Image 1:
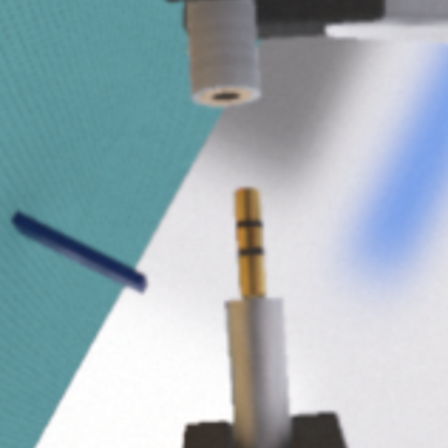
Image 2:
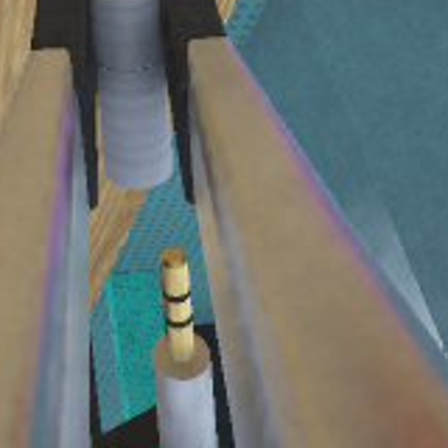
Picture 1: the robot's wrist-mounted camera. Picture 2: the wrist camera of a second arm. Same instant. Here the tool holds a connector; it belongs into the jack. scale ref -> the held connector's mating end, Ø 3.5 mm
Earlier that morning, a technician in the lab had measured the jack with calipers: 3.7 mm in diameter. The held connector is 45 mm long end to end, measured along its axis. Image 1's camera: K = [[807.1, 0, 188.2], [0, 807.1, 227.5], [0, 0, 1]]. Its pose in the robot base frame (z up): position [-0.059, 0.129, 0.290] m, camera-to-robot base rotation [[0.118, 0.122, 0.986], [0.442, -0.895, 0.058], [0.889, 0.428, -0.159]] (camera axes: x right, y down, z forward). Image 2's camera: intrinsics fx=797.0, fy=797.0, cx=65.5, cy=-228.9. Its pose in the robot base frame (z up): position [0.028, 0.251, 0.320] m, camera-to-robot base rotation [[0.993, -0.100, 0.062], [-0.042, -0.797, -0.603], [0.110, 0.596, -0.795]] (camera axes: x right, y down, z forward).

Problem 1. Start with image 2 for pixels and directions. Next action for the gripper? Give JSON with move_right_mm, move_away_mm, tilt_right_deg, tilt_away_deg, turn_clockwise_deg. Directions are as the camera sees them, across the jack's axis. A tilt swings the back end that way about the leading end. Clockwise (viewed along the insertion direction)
{"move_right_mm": -3.4, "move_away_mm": 1.3, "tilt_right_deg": 0, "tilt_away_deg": 0, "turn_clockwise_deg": 0}
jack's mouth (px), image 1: (225, 96)
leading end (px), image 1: (246, 188)
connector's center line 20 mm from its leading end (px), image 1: (256, 347)
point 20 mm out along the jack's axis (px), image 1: (235, 255)
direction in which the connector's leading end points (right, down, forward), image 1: [-0.05, -0.99, 0.13]
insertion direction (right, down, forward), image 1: [-0.05, -0.99, 0.13]
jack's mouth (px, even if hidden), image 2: (138, 166)
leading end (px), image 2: (173, 255)
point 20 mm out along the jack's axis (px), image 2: (150, 310)
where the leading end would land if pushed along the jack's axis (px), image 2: (166, 172)
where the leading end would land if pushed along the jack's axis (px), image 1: (241, 102)
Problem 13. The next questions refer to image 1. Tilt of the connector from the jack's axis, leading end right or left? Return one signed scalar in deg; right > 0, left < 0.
0
